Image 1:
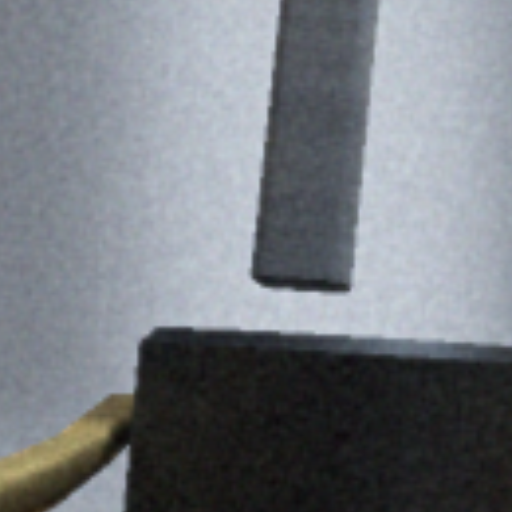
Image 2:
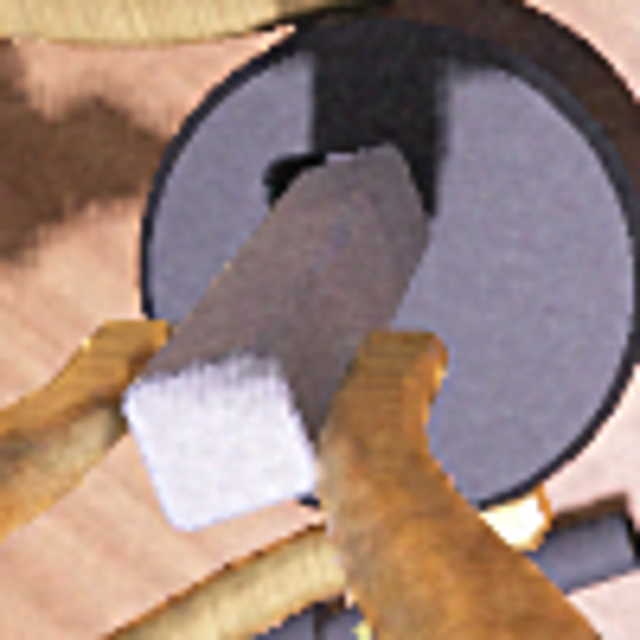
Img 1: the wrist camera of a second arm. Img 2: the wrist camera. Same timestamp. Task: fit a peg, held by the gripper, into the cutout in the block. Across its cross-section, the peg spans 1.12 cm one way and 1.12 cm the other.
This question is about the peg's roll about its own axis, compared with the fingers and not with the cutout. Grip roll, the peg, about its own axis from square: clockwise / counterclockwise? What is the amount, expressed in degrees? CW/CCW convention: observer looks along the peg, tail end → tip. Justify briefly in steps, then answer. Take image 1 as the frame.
Across its tip, its midline runs from [258, 283] to [343, 290]
Square in the fingers, that would run from [264, 285] to [339, 288]
So it's rolled about 21° counterclockwise
Answer: 21 deg counterclockwise
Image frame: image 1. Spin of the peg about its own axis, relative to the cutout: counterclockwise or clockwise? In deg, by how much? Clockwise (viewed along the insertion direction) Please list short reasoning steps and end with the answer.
Across its tip, its midline runs from [258, 283] to [343, 290]
Matched to the cutout, that would run from [261, 284] to [342, 289]
So it's rolled about 12° counterclockwise
Answer: 12 deg counterclockwise
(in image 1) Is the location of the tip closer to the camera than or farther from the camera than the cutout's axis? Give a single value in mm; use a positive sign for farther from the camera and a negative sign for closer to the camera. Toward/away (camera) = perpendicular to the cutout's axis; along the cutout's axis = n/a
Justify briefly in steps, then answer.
Image 1: tip at [301, 287], cutout at [293, 335]
Image 2: tip at [363, 210], cutout at [331, 213]
Let g be the gap along the axis, d the offset away from image 1's camera, and s the offset to the right in image 1
s ≈ 0.5 mm
In image 1 it looks 5.9 mm out along the axis: 1.0 g - 0.02 d = 5.9
In image 2 it looks -2.3 mm out along the axis: 0.3 g - 0.89 d + 0.34 s = -2.3
Solving: g = 6.0 mm, d = 4.8 mm
Answer: 4.8
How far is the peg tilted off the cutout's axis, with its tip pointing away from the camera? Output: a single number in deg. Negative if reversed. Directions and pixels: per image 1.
-3
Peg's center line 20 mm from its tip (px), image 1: [318, 126]
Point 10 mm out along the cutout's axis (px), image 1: [300, 251]
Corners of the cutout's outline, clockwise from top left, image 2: [266, 162], [381, 150], [397, 264], [283, 276]
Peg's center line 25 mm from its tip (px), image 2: [324, 273]
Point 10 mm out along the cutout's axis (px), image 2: [310, 236]
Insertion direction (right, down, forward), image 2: [0.06, -0.16, 0.99]
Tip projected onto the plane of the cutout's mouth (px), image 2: [375, 197]
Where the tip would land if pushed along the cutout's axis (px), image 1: [297, 336]
